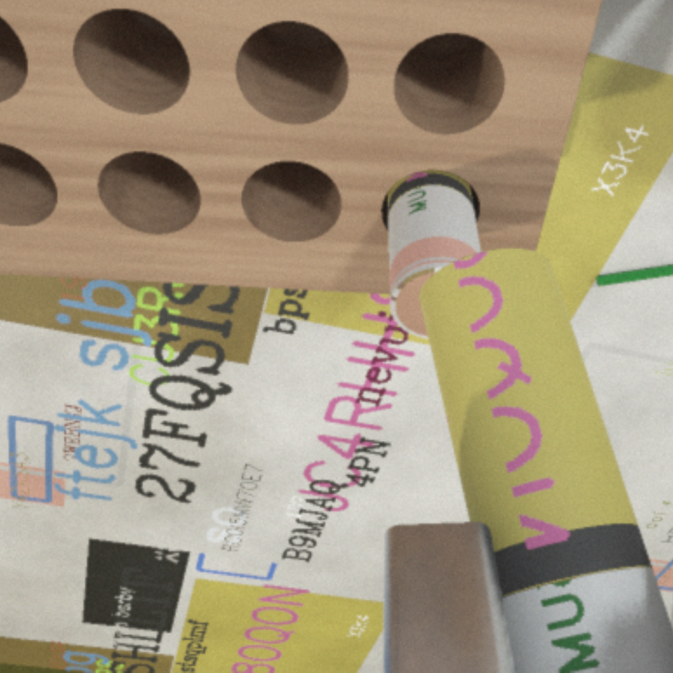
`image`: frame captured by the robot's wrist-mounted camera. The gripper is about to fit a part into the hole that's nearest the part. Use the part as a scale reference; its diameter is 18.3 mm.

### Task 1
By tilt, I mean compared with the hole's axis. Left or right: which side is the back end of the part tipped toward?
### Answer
Right

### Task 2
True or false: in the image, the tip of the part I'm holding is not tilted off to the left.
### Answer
False

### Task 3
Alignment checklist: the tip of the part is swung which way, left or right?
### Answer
left

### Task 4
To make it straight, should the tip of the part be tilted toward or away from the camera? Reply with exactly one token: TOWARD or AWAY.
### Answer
AWAY

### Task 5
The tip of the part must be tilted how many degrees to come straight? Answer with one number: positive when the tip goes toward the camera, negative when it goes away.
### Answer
-21°

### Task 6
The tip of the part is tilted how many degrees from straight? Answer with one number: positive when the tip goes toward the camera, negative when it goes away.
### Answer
+21°

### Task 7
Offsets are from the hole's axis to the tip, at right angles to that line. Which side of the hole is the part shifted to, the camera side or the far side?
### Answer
The far side, 0.7 mm.
